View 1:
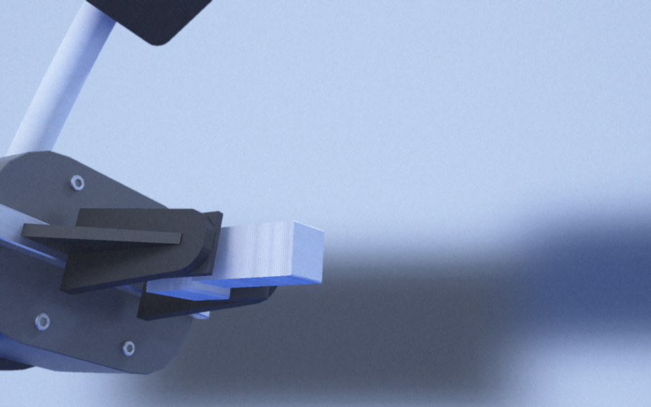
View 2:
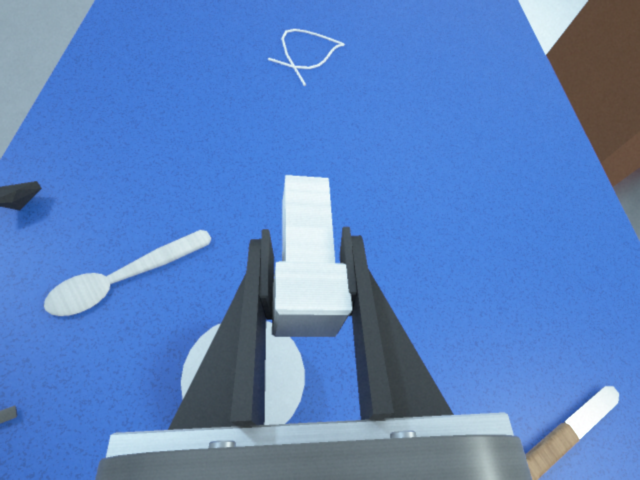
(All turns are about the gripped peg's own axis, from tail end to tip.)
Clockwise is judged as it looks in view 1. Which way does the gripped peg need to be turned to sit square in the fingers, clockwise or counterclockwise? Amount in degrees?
clockwise, 8°
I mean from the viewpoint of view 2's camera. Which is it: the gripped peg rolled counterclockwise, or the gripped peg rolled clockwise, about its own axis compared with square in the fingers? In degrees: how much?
clockwise, 8°
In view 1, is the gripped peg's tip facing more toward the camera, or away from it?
toward
